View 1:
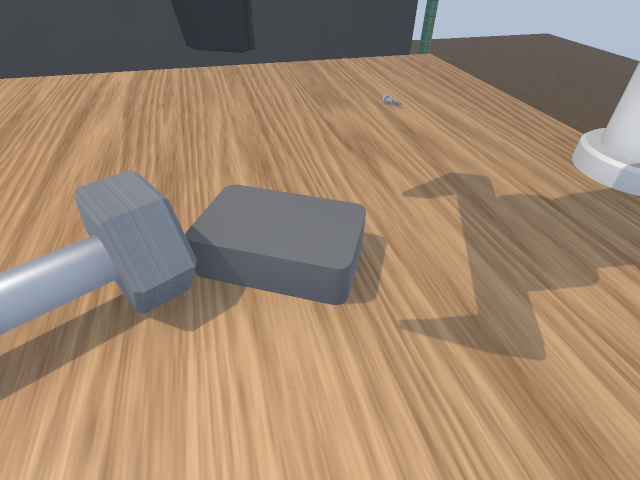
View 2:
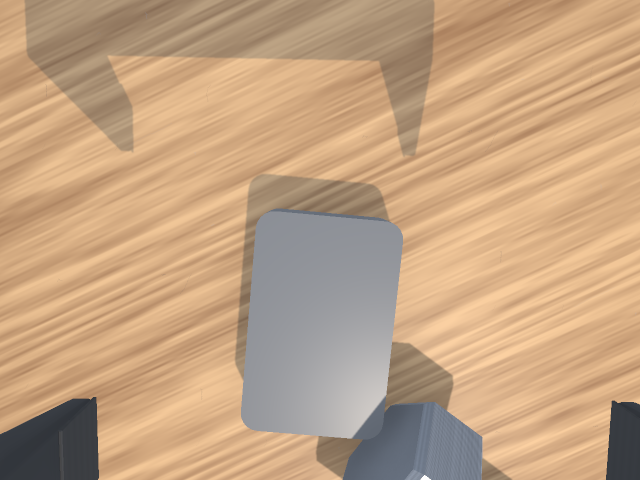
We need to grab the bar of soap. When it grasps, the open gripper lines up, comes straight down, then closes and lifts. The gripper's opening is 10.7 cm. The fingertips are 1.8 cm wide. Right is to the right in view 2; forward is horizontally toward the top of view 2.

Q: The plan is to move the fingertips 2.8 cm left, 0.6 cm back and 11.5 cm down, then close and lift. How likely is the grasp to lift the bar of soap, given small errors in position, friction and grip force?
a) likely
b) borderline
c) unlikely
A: b
